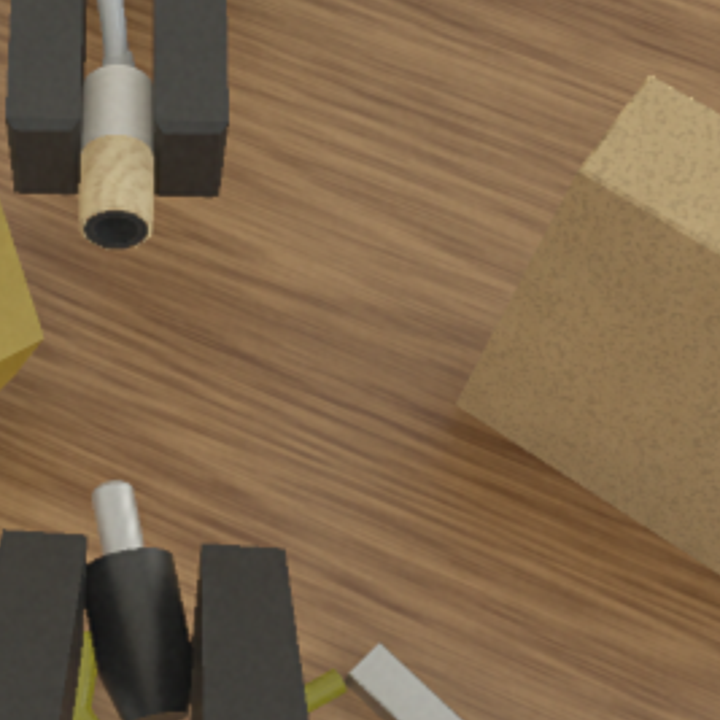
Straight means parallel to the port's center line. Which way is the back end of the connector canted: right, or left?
It's canted right.
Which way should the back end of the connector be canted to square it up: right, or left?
It should be canted left.
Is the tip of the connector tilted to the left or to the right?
The tip is tilted to the left.
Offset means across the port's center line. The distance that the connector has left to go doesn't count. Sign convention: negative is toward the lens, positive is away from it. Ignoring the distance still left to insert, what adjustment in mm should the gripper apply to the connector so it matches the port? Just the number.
3.1
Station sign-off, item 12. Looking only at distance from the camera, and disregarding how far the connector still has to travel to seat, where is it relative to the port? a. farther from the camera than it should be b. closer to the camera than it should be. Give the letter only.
b
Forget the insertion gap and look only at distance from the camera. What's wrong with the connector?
Too close to the camera.
